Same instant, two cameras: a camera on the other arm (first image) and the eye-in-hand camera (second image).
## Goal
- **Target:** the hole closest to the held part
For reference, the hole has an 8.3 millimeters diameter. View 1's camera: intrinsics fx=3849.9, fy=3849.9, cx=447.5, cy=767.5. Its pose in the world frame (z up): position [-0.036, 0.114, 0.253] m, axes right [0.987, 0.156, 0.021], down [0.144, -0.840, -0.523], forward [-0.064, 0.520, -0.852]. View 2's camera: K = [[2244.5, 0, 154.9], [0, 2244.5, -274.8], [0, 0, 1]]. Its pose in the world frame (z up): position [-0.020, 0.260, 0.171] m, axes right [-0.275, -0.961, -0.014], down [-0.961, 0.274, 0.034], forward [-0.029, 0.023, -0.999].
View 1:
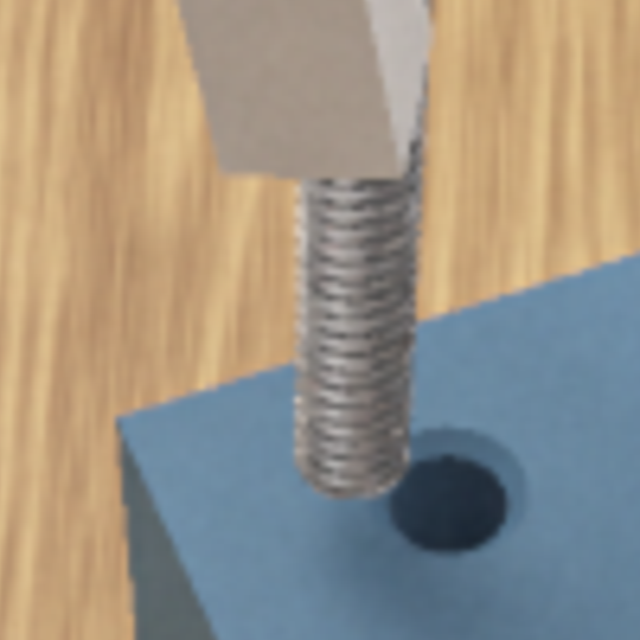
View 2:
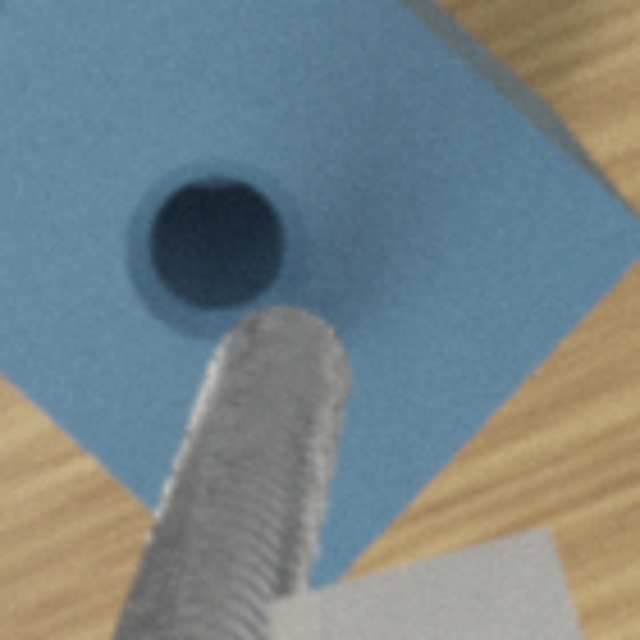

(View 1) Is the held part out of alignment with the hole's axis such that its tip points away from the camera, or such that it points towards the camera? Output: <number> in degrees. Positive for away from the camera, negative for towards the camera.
-9
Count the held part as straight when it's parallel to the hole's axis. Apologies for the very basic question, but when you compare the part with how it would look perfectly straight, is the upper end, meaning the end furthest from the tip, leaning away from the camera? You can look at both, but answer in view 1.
Yes
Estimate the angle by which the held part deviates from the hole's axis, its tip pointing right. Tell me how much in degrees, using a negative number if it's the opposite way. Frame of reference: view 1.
-1
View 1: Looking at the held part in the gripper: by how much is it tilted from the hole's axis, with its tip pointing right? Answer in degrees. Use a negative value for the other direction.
-1
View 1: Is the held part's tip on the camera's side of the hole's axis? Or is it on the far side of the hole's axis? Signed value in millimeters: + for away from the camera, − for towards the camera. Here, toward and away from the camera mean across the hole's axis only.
-1.2
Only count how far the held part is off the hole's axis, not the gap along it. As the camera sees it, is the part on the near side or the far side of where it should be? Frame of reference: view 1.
the near side
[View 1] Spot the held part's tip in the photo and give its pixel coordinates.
[351, 462]
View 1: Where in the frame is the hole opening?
[448, 492]
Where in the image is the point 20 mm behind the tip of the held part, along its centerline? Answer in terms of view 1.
[358, 239]
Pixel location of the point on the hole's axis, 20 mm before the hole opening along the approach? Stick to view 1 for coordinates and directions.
[455, 310]
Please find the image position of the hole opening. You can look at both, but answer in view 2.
[217, 250]
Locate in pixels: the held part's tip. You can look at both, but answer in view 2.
[284, 368]
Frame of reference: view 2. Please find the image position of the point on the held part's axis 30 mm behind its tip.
[214, 608]
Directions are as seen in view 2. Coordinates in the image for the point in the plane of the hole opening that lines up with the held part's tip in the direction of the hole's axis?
[281, 341]
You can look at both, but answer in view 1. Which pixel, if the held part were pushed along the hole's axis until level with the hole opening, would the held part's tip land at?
[351, 504]
